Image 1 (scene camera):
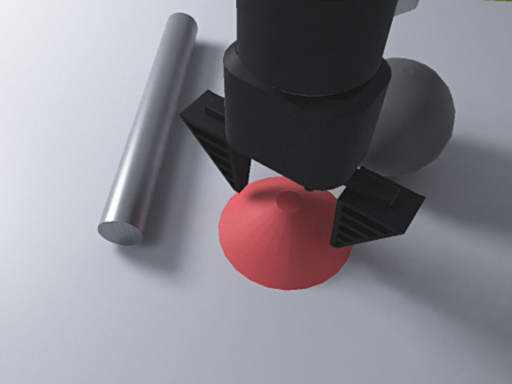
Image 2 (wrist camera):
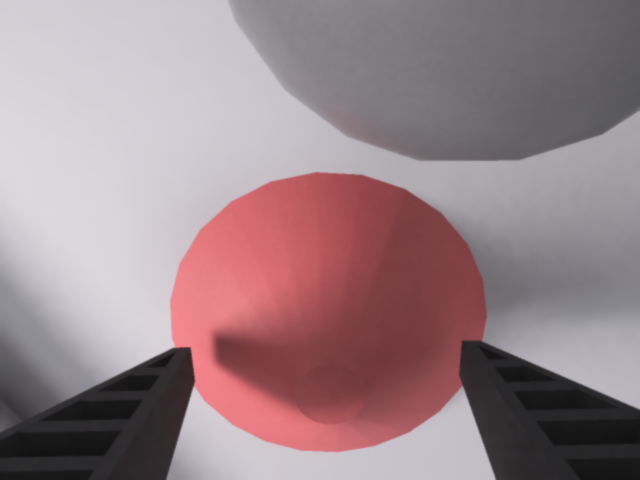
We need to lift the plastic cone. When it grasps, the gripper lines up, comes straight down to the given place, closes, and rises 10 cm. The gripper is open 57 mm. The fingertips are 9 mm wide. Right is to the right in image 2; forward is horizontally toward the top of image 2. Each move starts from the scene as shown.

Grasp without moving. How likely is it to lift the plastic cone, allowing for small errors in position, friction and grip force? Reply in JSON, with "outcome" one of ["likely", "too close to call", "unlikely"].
{"outcome": "unlikely"}

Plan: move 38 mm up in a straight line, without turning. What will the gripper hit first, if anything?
Nothing
